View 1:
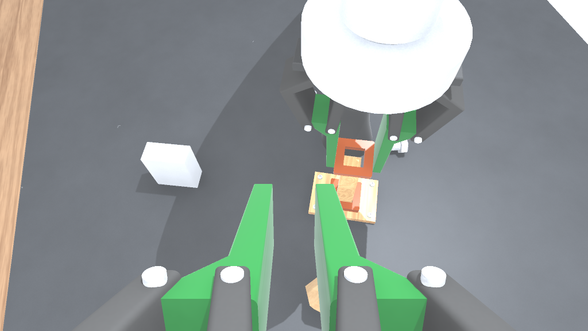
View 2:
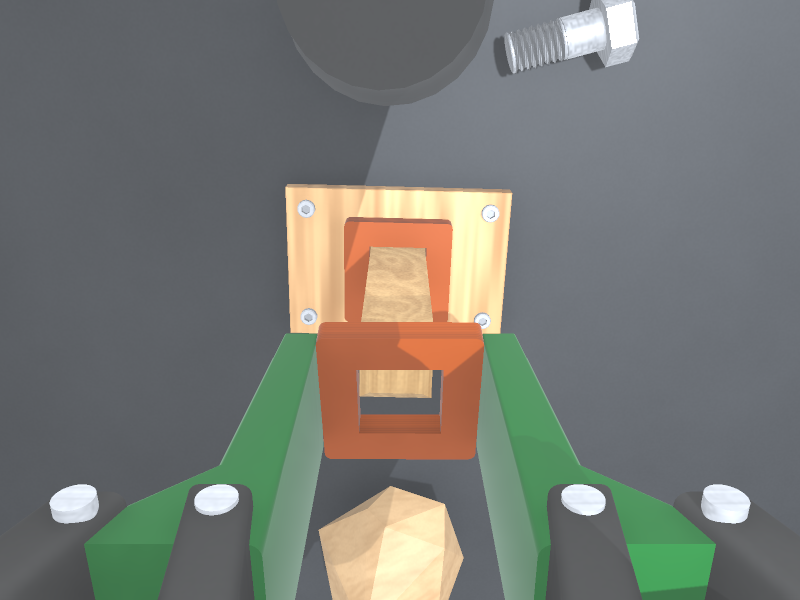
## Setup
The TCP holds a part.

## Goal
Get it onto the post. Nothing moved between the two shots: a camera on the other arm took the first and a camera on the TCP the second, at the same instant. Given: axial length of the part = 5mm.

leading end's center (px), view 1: [353, 159]
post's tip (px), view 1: [351, 162]
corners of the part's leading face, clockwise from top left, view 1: [336, 139], [373, 143], [370, 179], [333, 174]
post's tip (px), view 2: [396, 369]
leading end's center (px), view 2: [400, 384]
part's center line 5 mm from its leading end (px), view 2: [399, 402]
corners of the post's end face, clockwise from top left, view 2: [369, 344], [423, 346], [421, 393], [369, 392]
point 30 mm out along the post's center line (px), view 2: [395, 459]
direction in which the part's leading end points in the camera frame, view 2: [0.00, -0.55, 0.84]
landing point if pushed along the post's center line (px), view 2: [400, 369]
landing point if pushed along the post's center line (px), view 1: [352, 162]

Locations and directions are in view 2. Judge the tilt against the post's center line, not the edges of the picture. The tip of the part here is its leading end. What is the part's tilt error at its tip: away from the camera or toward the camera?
The tip is off by 12° toward the camera.

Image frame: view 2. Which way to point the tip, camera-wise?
Away from the camera.

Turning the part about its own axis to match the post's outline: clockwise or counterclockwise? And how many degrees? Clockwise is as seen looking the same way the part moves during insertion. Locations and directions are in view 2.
clockwise, 1°

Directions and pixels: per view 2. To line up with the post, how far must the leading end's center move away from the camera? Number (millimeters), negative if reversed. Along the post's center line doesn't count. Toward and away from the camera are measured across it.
0

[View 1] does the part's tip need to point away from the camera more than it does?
no

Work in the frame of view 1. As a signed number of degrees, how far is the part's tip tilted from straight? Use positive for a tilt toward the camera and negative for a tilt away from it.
-12°
